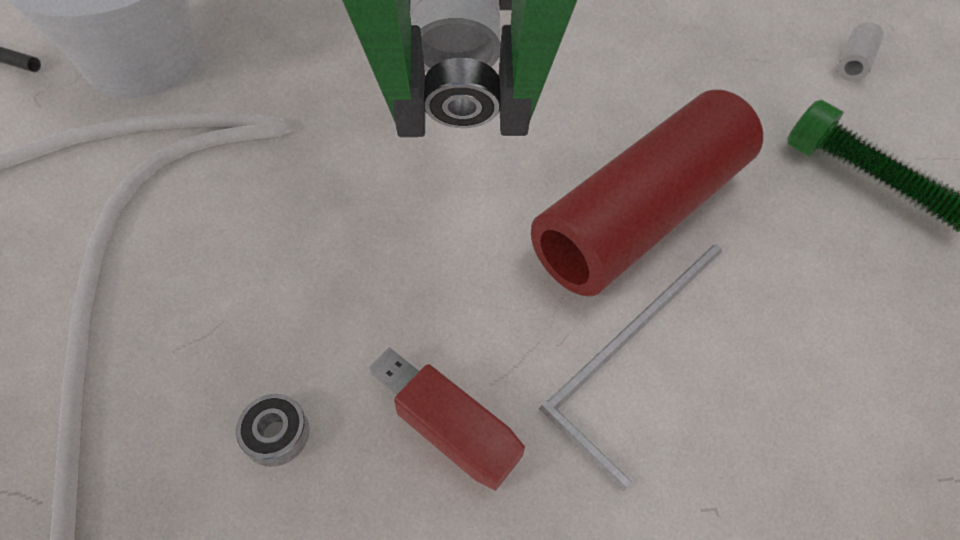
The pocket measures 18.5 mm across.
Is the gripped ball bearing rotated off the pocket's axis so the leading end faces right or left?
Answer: right
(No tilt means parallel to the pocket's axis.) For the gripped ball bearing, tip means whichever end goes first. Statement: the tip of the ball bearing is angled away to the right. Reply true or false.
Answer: true
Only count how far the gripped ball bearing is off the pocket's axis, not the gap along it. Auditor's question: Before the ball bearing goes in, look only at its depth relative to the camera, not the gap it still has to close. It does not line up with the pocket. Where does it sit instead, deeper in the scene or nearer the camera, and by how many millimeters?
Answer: Nearer the camera, 1.4 mm
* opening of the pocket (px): (455, 50)
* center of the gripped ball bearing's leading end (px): (462, 82)
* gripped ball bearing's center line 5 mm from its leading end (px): (462, 101)
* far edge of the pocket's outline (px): (456, 74)
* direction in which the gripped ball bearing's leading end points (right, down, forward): [0.01, -0.94, 0.35]
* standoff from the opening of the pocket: 10.4 mm
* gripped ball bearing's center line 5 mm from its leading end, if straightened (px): (462, 101)
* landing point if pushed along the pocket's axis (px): (461, 46)
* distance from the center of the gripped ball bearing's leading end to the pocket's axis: 2.1 mm
